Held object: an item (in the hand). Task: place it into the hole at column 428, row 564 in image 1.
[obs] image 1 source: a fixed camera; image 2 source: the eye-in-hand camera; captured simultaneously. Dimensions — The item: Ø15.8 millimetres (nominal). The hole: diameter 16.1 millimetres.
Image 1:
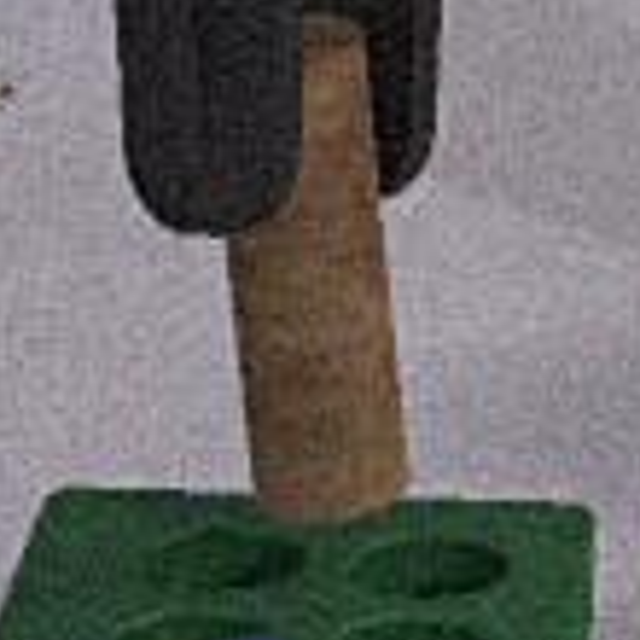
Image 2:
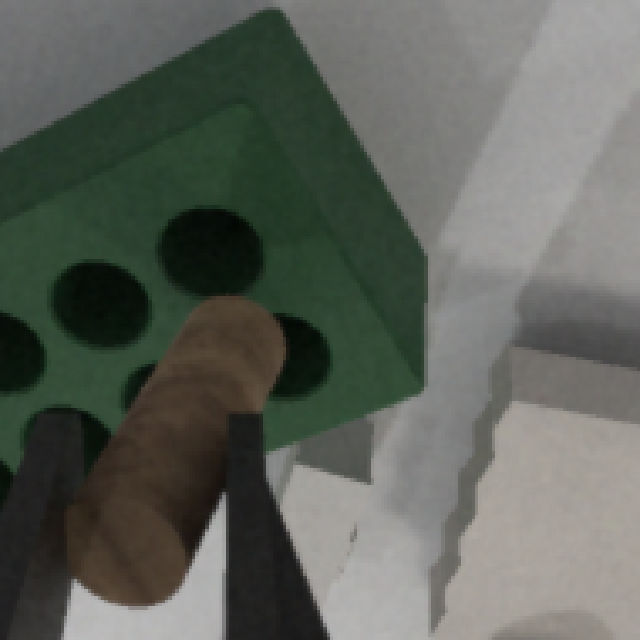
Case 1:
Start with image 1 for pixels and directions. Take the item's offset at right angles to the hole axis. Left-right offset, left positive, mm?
10.1 mm
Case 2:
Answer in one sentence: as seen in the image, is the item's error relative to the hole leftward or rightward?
Its error is leftward.
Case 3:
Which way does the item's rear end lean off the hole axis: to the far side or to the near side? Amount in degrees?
near side, 2.9 degrees
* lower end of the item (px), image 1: (332, 488)
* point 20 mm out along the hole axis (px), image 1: (436, 387)
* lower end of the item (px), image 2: (234, 342)
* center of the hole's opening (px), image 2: (279, 358)
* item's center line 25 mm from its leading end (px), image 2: (185, 432)
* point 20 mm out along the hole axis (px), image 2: (264, 436)
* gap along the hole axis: 8.7 mm
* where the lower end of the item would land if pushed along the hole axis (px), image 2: (242, 311)
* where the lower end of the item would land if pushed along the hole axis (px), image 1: (329, 564)
